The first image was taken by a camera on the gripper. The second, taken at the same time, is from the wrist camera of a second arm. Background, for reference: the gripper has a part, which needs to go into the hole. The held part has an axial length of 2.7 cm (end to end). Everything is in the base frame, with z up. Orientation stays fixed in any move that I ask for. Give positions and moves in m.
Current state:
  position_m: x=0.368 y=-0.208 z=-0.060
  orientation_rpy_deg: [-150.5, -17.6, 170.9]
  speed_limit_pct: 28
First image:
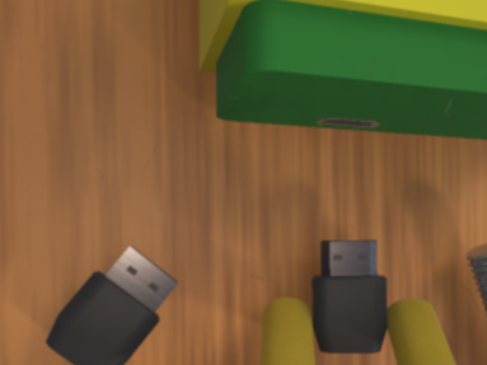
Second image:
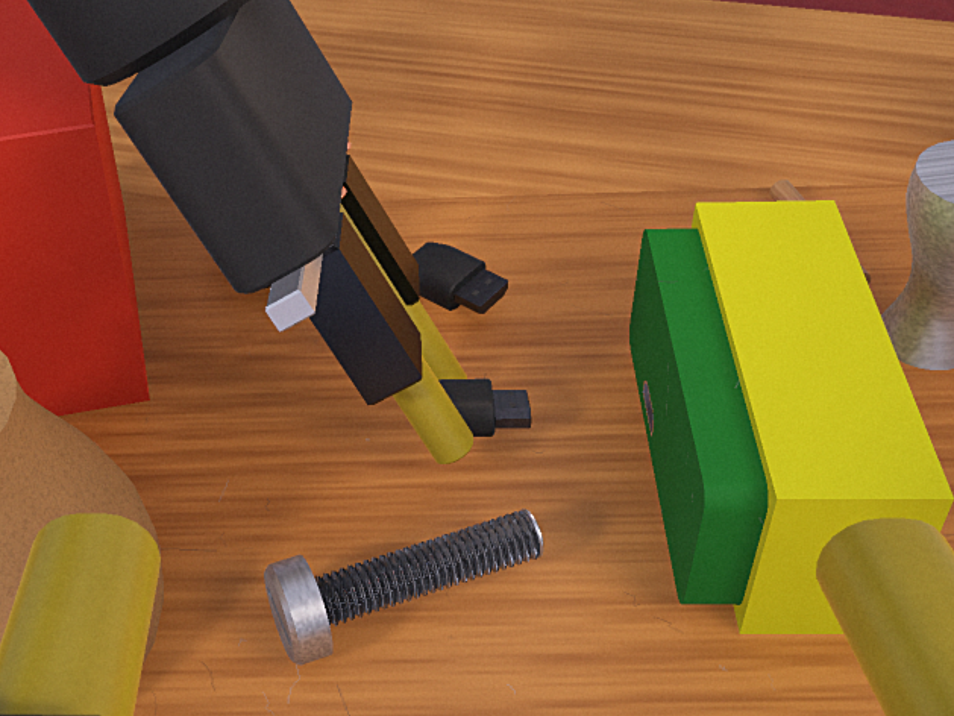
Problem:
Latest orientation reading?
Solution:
[-150.5, -17.6, 170.9]
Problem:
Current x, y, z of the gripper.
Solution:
x=0.368 y=-0.208 z=-0.060
